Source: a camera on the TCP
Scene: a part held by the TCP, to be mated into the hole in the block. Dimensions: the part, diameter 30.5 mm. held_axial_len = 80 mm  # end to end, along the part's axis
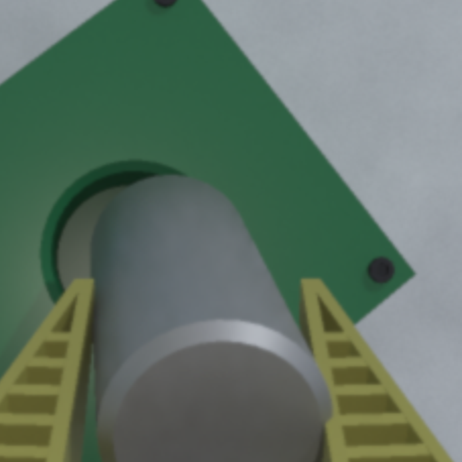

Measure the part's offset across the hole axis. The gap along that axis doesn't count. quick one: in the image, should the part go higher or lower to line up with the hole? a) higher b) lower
b

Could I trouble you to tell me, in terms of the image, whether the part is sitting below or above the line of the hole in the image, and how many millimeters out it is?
Above, 1.0 mm

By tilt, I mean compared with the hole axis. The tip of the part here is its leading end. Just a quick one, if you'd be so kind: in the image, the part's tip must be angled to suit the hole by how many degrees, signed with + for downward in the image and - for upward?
+19°

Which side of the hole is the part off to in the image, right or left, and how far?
Right, 6.3 mm
